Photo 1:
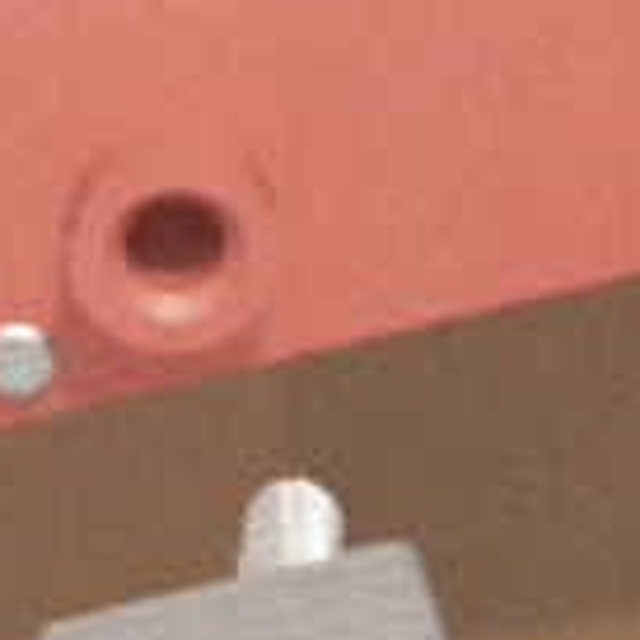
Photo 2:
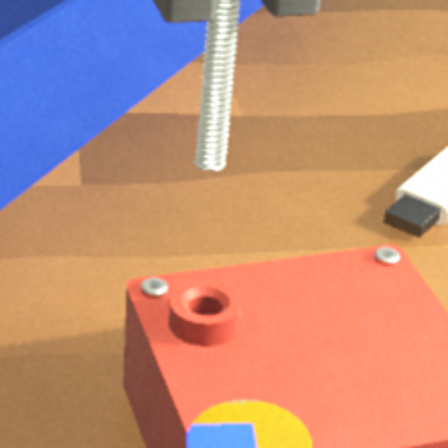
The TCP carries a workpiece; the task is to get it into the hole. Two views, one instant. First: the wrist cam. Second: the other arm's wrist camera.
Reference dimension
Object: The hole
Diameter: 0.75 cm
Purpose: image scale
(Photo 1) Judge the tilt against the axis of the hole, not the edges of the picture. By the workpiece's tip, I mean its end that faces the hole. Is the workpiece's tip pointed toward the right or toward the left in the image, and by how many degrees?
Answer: Toward the right, 7.0°
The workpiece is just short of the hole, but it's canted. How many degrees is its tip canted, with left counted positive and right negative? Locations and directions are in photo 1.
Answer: -7.0°
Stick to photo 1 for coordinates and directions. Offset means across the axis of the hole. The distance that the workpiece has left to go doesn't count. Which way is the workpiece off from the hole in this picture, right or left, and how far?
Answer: Right, 5 mm
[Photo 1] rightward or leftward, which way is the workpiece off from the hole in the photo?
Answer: rightward
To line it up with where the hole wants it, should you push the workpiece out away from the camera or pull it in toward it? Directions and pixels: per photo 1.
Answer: Pull in
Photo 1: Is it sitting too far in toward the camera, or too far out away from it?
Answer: Too far out away from it
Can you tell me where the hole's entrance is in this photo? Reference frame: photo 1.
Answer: (175, 255)
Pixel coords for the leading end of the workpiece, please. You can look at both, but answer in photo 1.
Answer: (293, 521)
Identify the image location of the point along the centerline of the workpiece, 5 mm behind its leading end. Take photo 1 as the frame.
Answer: (290, 559)
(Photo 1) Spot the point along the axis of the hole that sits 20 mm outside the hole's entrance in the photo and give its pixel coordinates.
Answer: (191, 375)
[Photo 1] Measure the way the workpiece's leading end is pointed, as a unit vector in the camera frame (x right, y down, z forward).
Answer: [0.15, -0.44, 0.88]
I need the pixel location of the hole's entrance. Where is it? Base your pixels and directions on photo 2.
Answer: (206, 301)
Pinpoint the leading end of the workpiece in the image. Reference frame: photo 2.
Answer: (209, 165)
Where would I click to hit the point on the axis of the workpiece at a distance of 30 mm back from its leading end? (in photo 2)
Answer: (222, 17)
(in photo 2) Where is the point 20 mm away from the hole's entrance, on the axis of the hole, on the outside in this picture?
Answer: (212, 223)
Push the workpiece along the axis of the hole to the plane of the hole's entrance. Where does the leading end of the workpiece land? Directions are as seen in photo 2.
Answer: (198, 316)
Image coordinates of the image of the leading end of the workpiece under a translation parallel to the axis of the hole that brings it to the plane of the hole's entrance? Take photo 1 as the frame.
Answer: (248, 277)
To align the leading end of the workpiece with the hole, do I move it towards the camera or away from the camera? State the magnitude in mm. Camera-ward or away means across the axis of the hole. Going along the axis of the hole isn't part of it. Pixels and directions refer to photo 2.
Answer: Away, 5 mm
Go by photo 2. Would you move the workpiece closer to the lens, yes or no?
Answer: No
